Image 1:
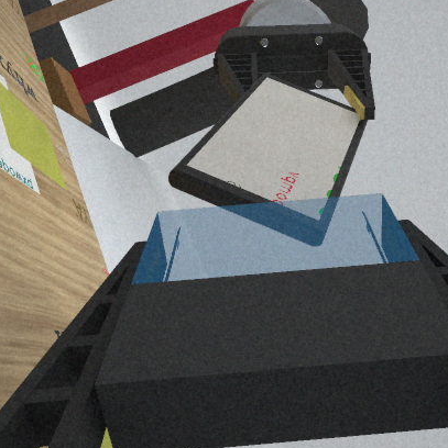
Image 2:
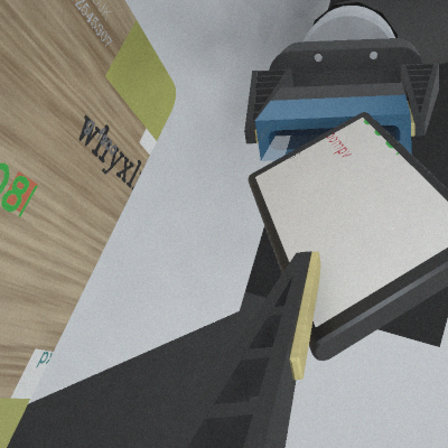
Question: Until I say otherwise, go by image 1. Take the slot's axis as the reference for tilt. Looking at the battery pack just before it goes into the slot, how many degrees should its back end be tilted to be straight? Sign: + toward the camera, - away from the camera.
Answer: -7.6°

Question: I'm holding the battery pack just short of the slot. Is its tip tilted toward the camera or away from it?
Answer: Away from the camera.

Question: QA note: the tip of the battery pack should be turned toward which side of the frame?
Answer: Right

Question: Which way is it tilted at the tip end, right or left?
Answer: left

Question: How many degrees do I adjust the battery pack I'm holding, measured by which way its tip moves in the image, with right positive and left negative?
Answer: 19.0°

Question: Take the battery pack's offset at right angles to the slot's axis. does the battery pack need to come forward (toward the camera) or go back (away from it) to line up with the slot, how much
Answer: forward, 1 mm

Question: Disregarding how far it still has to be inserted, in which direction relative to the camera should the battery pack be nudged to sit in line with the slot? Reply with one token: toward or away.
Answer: toward

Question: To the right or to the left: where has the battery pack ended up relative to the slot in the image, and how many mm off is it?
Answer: To the left, 8 mm

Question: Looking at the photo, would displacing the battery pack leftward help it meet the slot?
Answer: No
